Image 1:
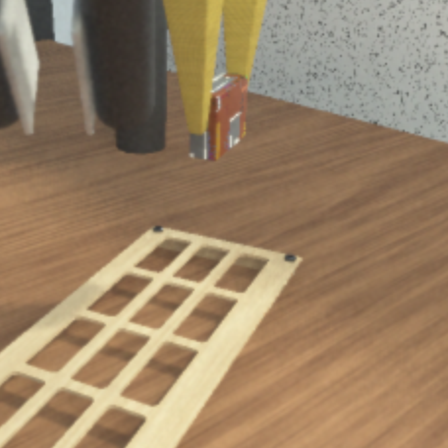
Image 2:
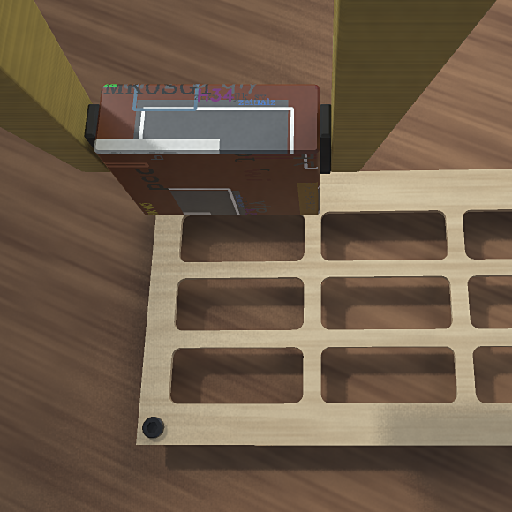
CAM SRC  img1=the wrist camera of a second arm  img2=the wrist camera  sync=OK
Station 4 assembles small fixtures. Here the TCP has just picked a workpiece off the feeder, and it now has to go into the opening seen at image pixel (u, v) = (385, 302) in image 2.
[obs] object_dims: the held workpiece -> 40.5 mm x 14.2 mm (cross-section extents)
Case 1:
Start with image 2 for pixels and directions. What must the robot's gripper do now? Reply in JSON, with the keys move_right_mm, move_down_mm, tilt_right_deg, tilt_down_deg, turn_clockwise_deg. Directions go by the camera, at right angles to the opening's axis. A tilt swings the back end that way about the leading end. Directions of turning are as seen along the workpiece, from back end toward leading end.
{"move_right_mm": 40.2, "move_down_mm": 11.2, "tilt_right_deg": -2, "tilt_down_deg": 0, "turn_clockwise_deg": 0}

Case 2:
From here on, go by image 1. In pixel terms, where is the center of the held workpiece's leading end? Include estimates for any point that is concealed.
(218, 146)

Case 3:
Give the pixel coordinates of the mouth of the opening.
(162, 303)

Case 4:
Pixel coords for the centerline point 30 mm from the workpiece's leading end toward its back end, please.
(219, 87)

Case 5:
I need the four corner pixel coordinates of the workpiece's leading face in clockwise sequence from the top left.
(189, 157), (220, 132), (244, 136), (215, 161)

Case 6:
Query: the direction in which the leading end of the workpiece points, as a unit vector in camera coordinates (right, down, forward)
[0.02, 0.88, 0.48]

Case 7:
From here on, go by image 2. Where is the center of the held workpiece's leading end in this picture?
(233, 187)

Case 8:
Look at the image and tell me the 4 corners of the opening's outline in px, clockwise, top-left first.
(320, 277), (449, 275), (453, 328), (320, 329)

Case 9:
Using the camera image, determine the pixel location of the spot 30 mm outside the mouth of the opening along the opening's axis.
(392, 280)

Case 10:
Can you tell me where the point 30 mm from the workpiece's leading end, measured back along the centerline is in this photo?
(209, 121)

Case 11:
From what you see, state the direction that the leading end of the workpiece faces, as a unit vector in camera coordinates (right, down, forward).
[0.00, 0.29, 0.96]

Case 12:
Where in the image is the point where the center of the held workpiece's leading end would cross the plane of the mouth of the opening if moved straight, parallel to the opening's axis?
(270, 272)

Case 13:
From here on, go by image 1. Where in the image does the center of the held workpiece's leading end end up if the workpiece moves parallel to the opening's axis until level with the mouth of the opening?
(212, 274)

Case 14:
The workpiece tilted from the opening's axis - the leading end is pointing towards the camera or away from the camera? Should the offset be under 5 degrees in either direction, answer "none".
none
